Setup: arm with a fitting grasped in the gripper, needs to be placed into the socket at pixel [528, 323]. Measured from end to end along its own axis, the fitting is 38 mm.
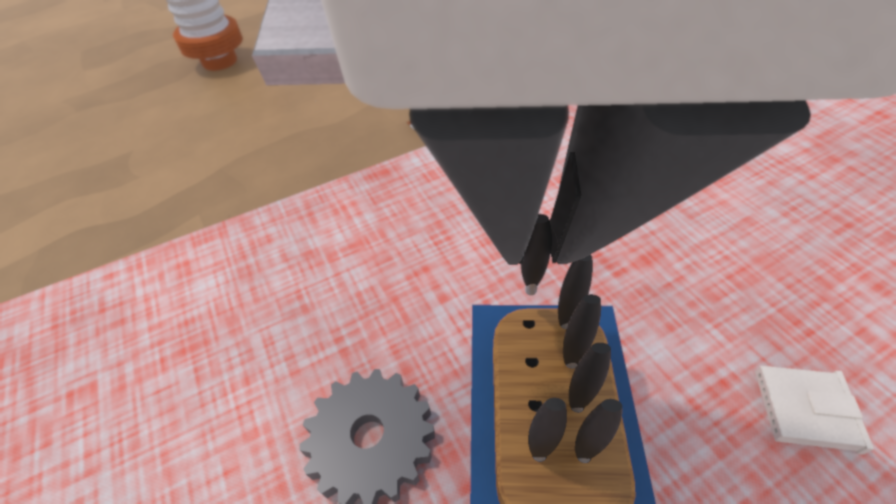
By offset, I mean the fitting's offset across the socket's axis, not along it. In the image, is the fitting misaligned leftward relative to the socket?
Yes
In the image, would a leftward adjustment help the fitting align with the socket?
No
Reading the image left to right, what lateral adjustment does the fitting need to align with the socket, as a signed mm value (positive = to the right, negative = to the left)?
+1 mm
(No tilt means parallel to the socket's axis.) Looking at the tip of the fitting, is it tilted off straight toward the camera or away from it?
Away
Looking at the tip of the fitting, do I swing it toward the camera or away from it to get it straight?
Toward
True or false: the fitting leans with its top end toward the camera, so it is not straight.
True
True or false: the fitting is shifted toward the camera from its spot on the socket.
False
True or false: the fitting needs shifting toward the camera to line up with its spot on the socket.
True
